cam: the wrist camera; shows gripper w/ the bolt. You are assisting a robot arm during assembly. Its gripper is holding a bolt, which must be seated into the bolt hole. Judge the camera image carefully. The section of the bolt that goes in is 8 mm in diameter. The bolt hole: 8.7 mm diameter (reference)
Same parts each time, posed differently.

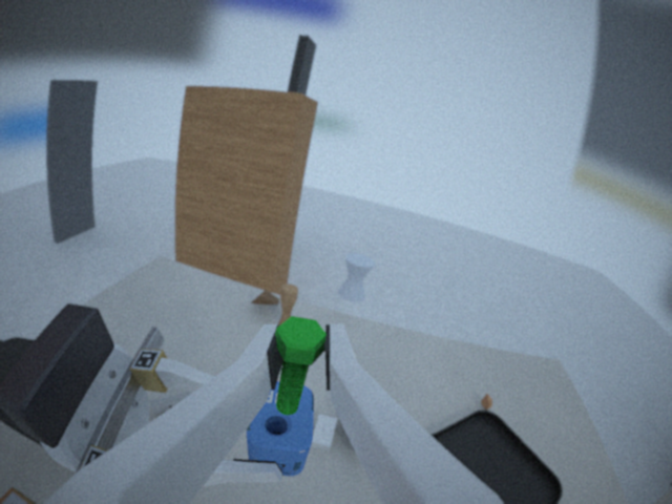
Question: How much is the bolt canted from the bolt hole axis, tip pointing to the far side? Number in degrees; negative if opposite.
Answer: -1

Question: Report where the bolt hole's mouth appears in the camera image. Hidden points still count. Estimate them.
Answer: (276, 423)

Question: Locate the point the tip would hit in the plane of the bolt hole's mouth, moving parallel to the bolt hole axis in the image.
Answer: (284, 420)

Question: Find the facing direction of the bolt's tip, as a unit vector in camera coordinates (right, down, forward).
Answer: [-0.22, 0.87, 0.44]

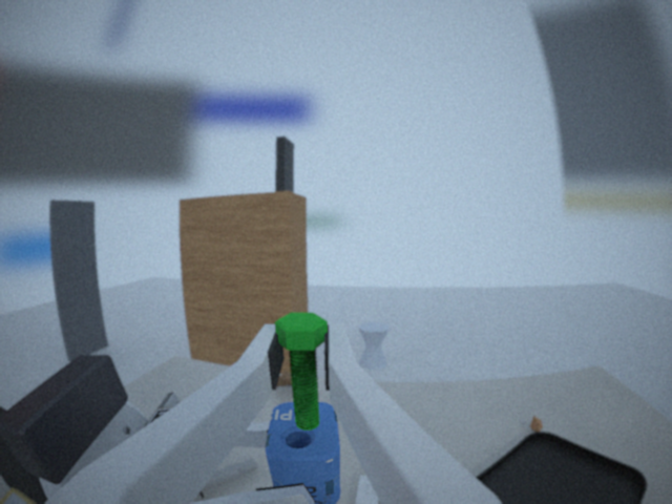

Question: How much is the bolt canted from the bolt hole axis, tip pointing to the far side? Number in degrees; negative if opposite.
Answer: 0

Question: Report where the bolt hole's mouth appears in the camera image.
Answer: (297, 436)

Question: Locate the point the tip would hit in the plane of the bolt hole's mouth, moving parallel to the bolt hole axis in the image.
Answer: (308, 436)

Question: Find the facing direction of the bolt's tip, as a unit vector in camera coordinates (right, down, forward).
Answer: [0.01, 0.99, 0.16]

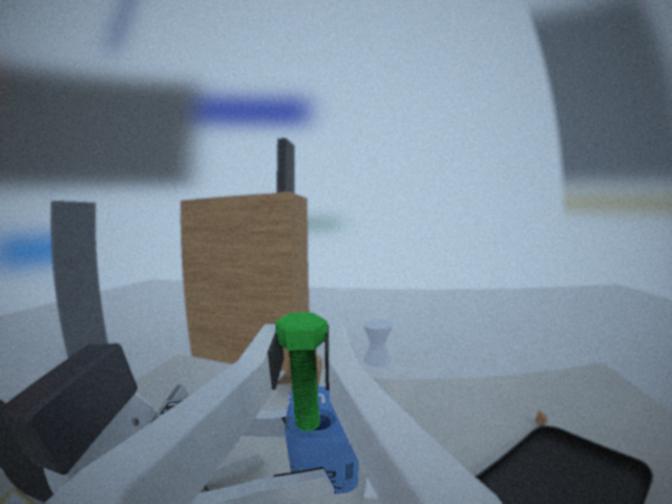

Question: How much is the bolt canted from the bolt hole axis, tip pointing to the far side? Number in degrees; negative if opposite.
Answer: 0

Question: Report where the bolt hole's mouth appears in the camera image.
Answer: (317, 419)

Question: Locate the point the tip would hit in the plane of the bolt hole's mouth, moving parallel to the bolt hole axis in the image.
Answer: (307, 424)

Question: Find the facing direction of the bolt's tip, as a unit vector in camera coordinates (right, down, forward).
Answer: [0.01, 0.99, 0.15]

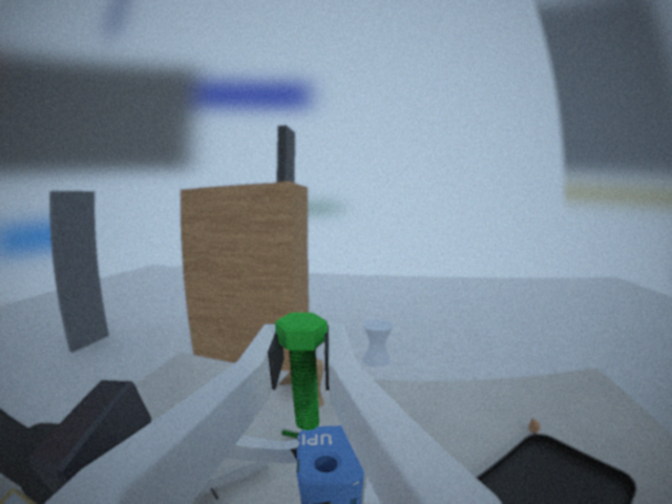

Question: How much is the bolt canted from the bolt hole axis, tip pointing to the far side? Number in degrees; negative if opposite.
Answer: -3

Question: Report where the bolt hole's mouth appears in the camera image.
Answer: (325, 461)

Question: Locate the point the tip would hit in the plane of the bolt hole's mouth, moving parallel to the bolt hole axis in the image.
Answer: (311, 464)

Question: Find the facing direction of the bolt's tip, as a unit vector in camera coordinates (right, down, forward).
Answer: [0.01, 0.99, 0.16]

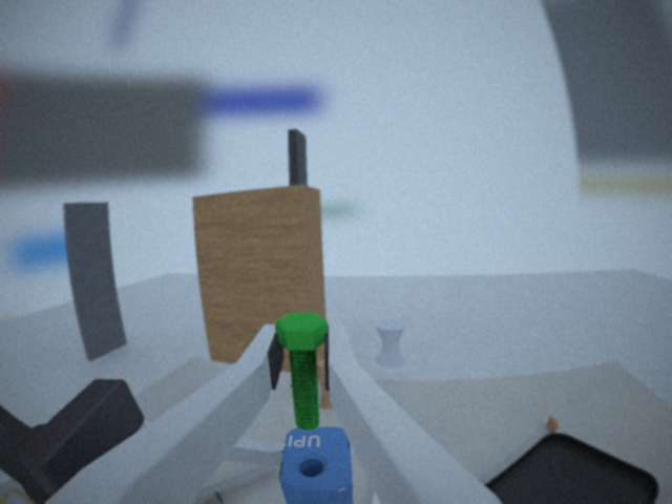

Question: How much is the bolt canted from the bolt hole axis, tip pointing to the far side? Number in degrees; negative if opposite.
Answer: -2

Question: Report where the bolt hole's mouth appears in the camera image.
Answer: (310, 465)

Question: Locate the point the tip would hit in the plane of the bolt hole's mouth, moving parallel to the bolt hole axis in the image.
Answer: (312, 454)

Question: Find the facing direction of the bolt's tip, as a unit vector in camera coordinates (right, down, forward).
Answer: [0.01, 0.99, 0.16]

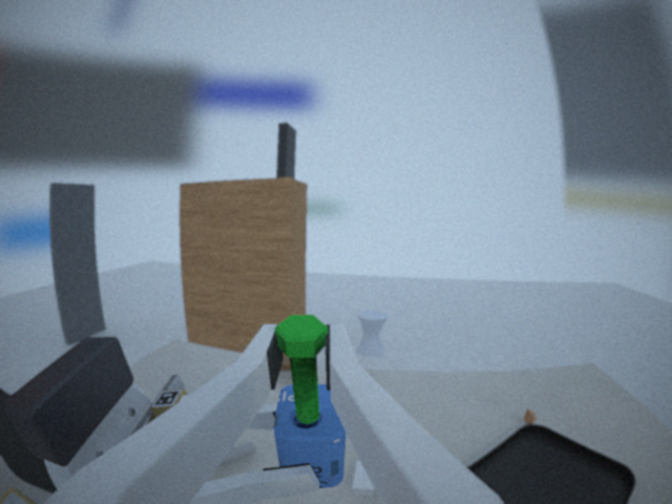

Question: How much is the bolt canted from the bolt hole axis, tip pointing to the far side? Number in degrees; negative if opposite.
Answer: 7

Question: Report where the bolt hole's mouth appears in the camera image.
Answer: (305, 417)

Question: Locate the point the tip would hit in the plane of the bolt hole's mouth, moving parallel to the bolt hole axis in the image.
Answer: (308, 420)

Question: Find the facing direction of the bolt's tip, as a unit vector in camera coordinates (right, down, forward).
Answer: [0.00, 0.95, 0.32]

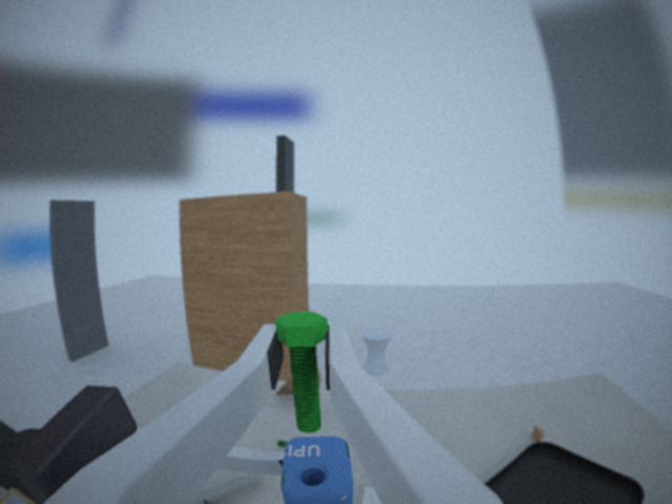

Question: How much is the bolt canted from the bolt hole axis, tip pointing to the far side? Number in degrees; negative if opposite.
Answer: -5

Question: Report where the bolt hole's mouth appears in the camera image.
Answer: (312, 474)

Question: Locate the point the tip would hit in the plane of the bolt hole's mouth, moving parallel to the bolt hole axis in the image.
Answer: (312, 466)

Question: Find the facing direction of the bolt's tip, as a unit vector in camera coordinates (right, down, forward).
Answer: [0.03, 1.00, 0.08]
